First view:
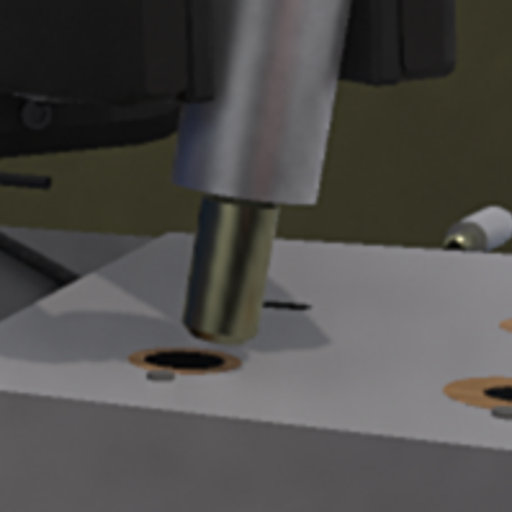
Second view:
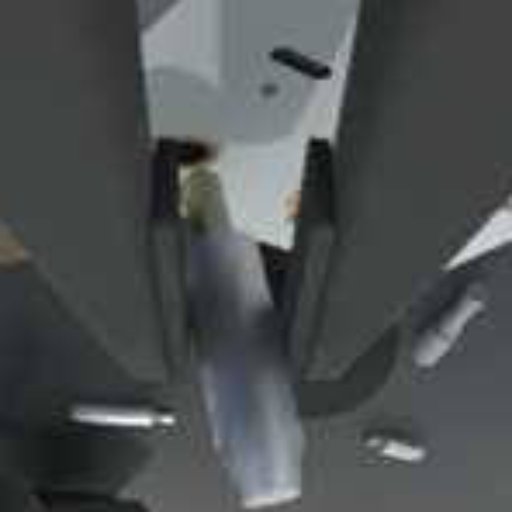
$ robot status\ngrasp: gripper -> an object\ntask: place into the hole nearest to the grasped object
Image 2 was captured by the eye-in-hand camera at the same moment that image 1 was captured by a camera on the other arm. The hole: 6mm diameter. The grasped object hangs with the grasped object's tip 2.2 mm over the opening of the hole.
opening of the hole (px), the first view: (184, 360)
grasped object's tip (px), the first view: (217, 338)
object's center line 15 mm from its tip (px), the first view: (251, 136)
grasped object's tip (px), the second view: (199, 177)
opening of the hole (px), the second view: (186, 153)
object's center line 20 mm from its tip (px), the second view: (230, 313)
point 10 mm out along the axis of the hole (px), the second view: (189, 219)
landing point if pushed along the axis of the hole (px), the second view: (198, 164)
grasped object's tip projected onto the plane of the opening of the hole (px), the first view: (216, 368)
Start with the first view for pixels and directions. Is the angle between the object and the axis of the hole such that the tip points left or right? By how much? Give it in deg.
7.9° left
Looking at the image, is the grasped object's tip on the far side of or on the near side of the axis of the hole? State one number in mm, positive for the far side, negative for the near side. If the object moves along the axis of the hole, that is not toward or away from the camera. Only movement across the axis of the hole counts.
-2.0
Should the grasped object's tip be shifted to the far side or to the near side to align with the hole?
far side
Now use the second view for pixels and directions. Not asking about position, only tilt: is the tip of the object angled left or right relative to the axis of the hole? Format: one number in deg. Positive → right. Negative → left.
-8.3
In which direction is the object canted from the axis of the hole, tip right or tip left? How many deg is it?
8.3° left
